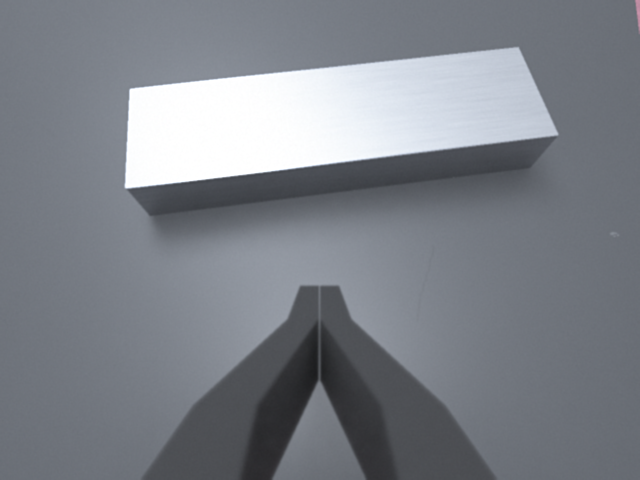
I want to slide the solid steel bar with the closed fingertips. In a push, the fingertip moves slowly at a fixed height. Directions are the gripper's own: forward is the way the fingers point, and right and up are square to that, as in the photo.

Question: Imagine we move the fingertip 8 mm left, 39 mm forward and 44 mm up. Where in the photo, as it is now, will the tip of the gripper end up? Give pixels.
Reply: (296, 136)

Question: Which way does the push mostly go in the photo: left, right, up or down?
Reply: up

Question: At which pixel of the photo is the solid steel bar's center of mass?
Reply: (337, 130)

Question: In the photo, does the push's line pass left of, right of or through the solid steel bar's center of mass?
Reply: Left of it

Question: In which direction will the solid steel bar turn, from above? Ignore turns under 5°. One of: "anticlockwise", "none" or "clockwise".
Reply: clockwise

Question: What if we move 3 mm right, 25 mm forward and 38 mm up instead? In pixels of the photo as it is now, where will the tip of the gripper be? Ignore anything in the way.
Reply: (330, 163)

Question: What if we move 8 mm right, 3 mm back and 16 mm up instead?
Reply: (351, 261)

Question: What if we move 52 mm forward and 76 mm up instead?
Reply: (320, 37)

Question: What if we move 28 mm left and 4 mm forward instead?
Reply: (221, 306)
